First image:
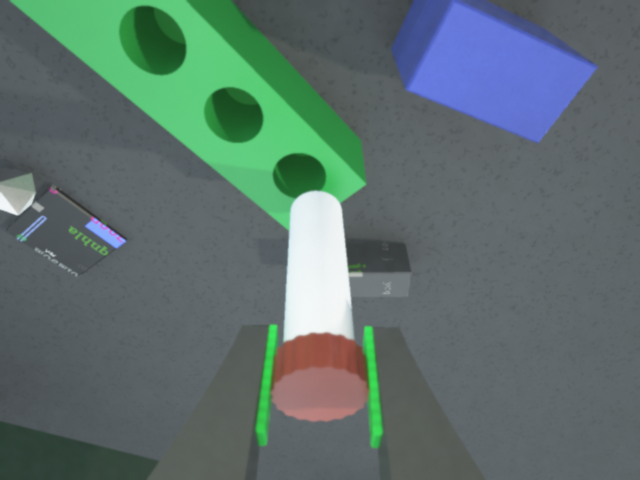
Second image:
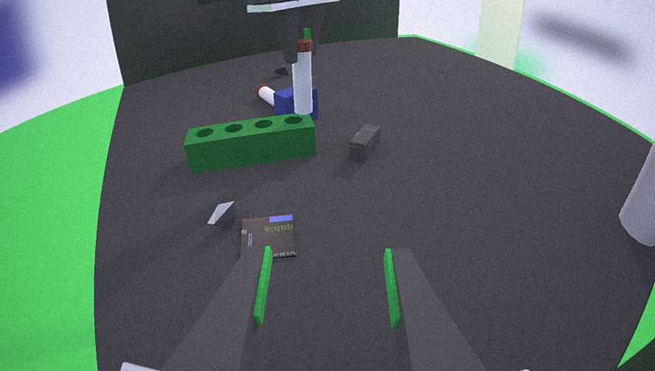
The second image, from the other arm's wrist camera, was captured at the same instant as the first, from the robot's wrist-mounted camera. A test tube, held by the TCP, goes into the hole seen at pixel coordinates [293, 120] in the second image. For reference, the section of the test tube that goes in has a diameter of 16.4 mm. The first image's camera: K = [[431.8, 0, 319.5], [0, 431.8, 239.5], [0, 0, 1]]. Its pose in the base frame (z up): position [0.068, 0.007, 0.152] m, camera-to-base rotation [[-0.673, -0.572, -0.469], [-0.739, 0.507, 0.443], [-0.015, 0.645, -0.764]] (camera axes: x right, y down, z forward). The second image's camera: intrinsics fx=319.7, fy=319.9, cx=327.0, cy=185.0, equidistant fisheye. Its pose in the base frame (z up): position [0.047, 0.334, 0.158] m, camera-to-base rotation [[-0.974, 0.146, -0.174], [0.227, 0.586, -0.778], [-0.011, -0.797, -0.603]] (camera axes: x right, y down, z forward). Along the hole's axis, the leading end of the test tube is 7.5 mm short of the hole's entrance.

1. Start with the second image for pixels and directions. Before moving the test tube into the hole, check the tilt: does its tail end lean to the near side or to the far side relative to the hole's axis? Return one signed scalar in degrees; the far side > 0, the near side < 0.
2
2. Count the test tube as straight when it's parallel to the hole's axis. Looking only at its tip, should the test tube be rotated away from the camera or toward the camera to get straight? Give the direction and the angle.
Away from the camera, 2°
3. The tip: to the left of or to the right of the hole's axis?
right
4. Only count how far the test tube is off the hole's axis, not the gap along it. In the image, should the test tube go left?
Yes
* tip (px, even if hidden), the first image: [316, 210]
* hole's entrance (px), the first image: [299, 176]
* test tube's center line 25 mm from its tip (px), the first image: [317, 262]
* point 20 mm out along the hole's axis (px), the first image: [295, 213]
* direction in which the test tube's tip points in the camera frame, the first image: [-0.02, -0.63, 0.78]
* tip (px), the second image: [303, 112]
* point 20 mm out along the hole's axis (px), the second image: [292, 100]
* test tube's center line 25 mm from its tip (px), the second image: [302, 86]
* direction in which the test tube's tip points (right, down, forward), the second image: [0.01, 0.82, 0.57]
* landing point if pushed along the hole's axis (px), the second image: [304, 119]
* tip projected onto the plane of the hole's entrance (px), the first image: [316, 197]
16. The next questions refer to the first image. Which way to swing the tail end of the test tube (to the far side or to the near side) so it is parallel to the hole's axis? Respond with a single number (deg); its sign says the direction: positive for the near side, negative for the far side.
-1
